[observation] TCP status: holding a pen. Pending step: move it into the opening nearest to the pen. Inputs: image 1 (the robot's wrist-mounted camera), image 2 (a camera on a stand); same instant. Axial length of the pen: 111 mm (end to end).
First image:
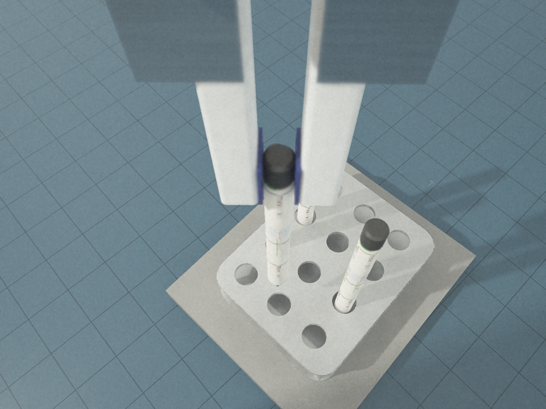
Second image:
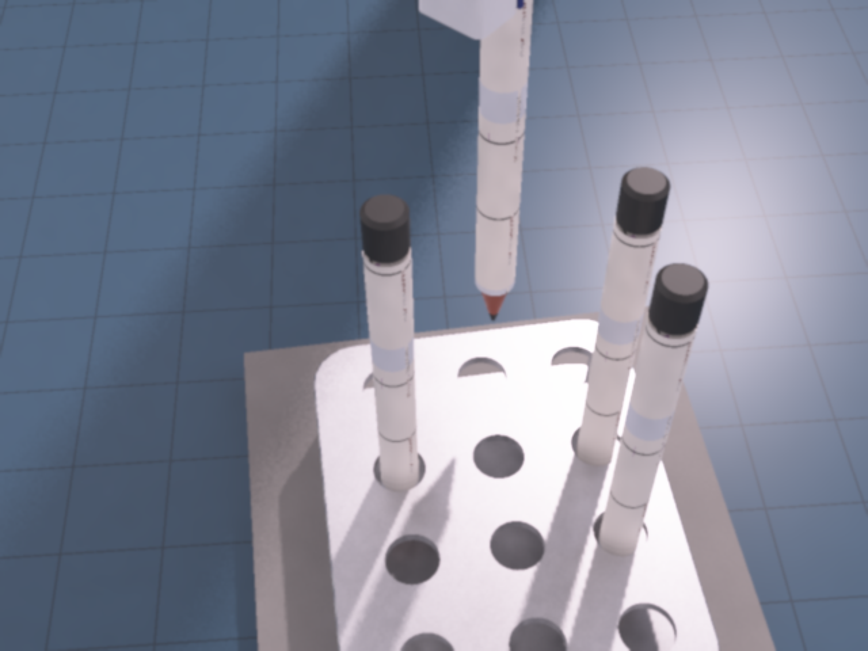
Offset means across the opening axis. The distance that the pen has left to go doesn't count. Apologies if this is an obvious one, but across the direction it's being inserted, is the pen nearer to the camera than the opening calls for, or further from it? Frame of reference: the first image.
further
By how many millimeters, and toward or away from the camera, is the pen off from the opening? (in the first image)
2.1 mm away from the camera.
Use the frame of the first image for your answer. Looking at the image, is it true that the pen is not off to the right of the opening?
Yes
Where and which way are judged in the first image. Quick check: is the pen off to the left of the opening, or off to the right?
It's off to the left.
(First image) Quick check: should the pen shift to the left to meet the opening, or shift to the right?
It should shift to the right.
